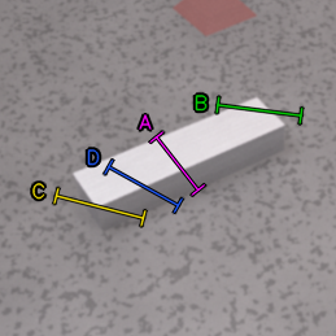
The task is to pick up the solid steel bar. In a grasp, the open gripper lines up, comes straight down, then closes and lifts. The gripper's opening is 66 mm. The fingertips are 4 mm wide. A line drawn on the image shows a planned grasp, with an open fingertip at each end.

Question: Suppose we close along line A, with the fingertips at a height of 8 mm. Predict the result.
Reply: It's held firmly, and lifts cleanly.
